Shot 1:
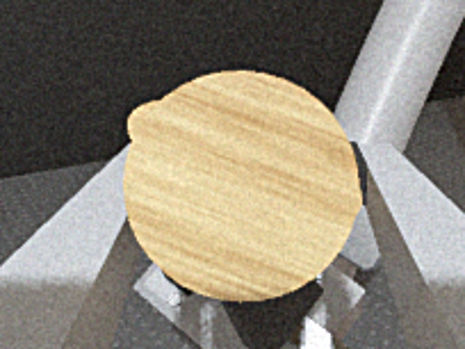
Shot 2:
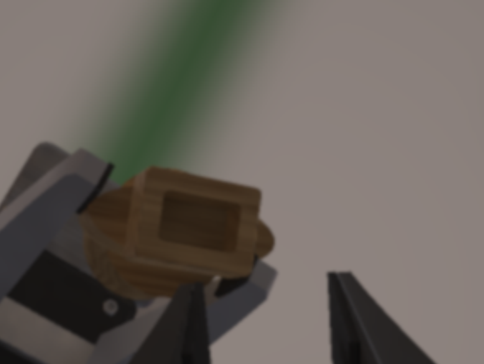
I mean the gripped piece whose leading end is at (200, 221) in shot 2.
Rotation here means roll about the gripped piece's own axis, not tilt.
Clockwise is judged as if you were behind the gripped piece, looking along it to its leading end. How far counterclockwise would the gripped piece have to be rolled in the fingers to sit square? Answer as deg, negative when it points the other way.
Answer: 21.2
